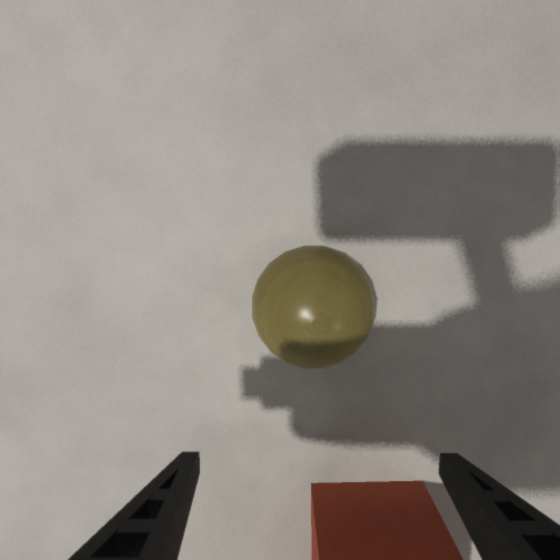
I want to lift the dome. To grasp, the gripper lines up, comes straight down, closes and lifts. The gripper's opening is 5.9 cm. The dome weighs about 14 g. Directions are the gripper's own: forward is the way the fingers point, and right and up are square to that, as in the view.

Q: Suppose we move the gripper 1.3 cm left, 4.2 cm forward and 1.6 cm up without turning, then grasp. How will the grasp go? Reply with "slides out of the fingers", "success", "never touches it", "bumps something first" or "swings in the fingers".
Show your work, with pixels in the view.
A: Open fingertips: (183, 342) and (356, 343)
Their height above the table: 1.1 cm
Way in: a finger hits the dome at (359, 339).
Answer: bumps something first
